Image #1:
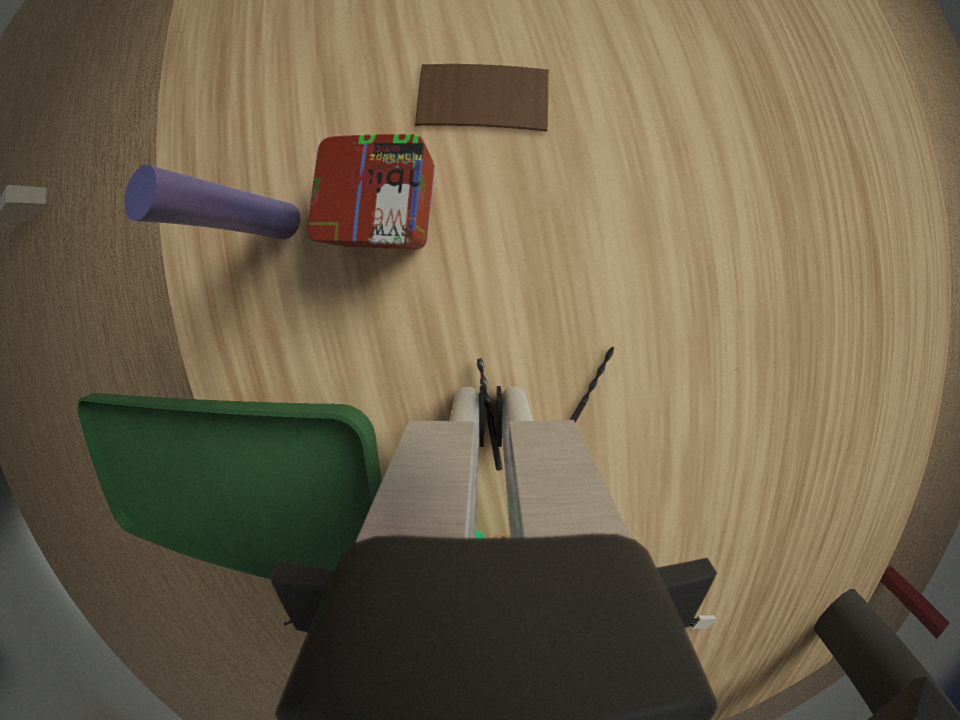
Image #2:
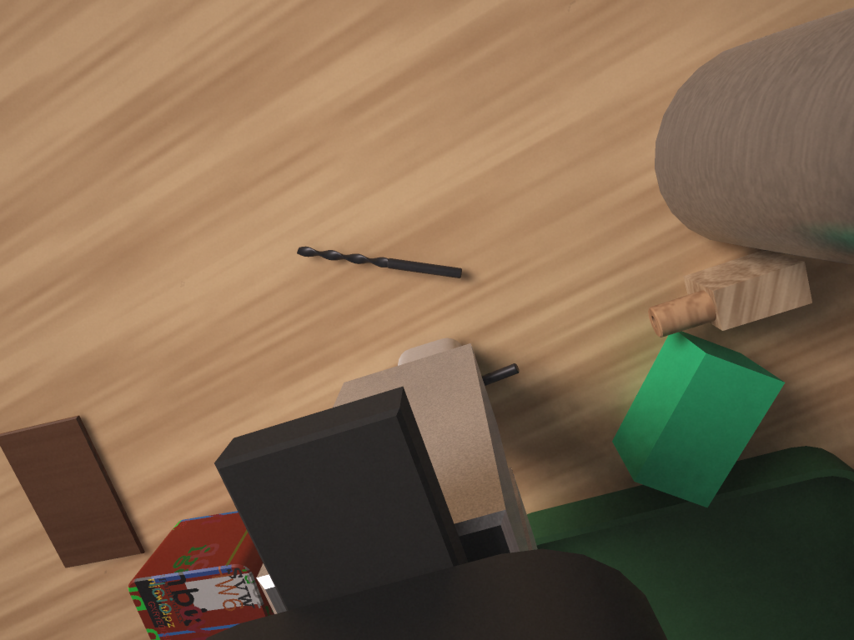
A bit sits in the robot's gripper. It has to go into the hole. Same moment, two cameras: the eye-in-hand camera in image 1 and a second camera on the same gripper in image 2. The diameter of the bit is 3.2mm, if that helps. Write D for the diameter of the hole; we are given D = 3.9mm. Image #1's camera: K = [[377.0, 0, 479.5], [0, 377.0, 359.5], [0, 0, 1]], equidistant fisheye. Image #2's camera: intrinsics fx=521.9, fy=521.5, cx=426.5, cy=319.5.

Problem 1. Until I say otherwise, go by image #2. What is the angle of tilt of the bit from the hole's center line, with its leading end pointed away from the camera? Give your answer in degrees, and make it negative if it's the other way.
-13

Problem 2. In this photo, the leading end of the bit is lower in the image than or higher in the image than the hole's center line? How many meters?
lower, 0.0004 m

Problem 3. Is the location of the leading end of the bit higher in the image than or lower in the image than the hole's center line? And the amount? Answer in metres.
lower, 0.0004 m

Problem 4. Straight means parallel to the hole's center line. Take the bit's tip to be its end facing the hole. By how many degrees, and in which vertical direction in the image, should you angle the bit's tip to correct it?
3° down

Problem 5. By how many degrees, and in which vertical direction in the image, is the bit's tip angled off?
3° up
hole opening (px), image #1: x=501, y=538
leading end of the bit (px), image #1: x=499, y=469
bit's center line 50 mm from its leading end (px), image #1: x=479, y=360
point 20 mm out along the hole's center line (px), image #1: x=501, y=506
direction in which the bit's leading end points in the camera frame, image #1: [0.18, 0.98, 0.03]
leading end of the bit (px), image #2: x=517, y=367
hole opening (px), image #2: x=654, y=322
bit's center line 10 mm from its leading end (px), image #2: x=487, y=379
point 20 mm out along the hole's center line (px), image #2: x=585, y=344
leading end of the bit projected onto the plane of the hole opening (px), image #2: x=655, y=324
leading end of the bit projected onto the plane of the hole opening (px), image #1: x=501, y=538

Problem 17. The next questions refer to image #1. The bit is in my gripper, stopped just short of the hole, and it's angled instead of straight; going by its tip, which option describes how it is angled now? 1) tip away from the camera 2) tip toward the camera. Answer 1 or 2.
2
